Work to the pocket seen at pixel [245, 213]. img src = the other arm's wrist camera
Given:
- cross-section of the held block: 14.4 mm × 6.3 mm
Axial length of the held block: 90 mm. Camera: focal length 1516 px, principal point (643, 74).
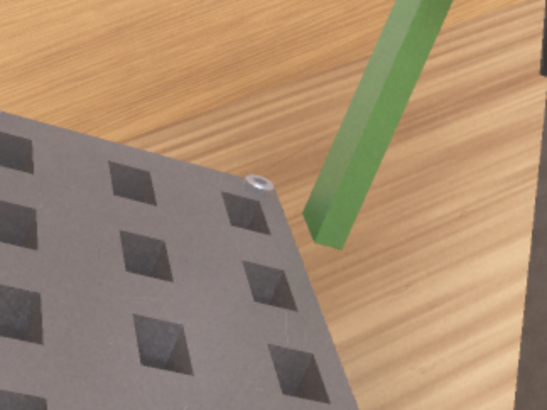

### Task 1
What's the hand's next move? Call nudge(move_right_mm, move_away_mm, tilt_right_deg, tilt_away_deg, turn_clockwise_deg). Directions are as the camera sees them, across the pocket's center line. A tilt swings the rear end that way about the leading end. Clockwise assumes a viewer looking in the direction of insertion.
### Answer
nudge(-16.1, -5.8, 0, 0, 0)

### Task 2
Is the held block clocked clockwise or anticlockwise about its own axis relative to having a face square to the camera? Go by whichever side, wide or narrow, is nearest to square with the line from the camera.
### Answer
Anticlockwise
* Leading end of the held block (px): (321, 231)
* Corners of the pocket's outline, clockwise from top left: (220, 190), (259, 201), (271, 236), (231, 225)
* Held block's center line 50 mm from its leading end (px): (413, 23)
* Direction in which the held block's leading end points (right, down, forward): [-0.42, 0.89, 0.18]
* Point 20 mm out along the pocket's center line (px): (281, 128)
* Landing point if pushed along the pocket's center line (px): (321, 232)
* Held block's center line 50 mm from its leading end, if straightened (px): (413, 23)
